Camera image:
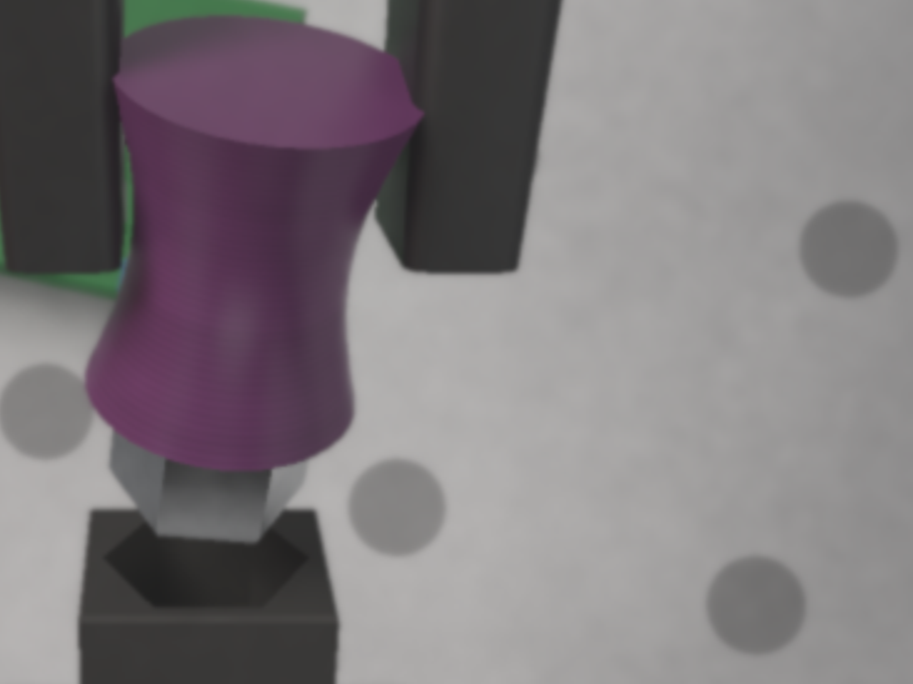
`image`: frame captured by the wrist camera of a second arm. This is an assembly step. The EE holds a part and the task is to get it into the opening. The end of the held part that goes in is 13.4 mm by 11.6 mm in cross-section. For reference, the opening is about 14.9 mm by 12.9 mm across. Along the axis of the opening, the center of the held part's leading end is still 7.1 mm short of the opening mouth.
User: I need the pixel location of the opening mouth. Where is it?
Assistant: (205, 557)
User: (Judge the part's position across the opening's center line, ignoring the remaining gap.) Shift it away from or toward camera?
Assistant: Away
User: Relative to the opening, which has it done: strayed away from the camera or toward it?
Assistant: toward
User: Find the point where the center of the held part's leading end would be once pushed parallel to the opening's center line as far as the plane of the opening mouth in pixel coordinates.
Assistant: (204, 572)
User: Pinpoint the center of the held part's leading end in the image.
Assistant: (205, 483)
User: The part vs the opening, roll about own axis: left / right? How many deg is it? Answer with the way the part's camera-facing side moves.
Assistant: 0 deg
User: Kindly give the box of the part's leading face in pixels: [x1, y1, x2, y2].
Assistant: [118, 429, 292, 542]
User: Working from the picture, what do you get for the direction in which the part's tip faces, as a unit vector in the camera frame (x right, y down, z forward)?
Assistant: [-0.10, 0.79, 0.61]
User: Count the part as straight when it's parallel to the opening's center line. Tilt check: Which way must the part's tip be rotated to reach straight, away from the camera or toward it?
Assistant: The tip must be rotated 13° toward the camera.
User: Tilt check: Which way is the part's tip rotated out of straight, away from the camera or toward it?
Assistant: The tip is rotated 13° away from the camera.
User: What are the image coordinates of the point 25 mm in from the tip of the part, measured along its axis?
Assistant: (256, 156)
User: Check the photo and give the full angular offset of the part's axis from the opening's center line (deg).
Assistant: 15 deg
